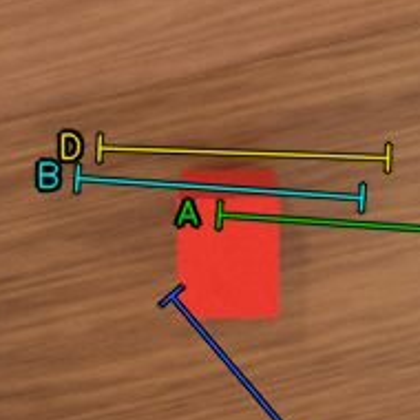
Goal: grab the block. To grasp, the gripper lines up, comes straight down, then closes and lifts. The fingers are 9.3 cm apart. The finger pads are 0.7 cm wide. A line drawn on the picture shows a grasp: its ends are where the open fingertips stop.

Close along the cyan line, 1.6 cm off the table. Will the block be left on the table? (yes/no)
no
